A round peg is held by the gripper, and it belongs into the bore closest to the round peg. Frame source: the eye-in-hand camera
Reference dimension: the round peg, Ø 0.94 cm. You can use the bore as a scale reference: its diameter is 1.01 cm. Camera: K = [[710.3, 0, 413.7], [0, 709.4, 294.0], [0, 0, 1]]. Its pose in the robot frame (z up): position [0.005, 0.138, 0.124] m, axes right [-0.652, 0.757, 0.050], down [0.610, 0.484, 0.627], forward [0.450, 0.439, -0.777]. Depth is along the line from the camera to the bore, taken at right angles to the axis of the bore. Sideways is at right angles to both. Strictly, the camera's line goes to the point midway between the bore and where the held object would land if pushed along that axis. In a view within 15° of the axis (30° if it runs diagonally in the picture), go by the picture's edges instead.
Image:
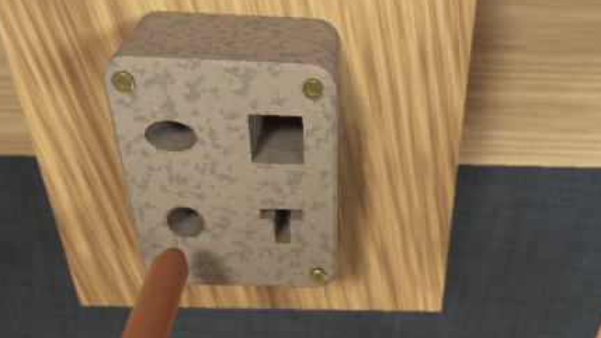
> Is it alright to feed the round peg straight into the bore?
Yes. It's lined up and straight, so push it straight in.
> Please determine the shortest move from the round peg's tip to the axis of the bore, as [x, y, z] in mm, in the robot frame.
[0.0, -0.2, 0.0]
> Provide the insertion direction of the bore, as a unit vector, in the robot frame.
[0.00, 0.00, -1.00]
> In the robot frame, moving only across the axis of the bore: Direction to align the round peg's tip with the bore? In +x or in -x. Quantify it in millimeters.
0.0 mm
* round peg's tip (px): (174, 255)
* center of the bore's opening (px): (185, 224)
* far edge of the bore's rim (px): (180, 238)
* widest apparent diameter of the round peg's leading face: 22 px
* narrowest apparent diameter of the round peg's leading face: 16 px
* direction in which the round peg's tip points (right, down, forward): [-0.05, -0.63, 0.77]
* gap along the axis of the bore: 14.7 mm
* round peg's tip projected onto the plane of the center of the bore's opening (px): (185, 224)
